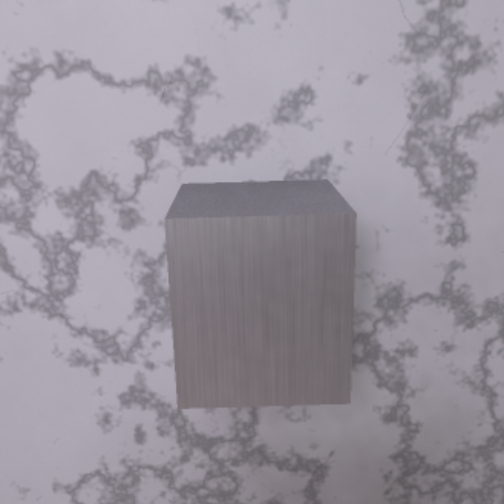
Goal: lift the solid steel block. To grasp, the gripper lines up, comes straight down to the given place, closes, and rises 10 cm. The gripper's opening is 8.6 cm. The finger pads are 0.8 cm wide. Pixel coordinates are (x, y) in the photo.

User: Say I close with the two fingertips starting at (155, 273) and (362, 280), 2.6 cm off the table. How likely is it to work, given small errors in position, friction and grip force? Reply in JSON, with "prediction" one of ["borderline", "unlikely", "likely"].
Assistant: {"prediction": "borderline"}
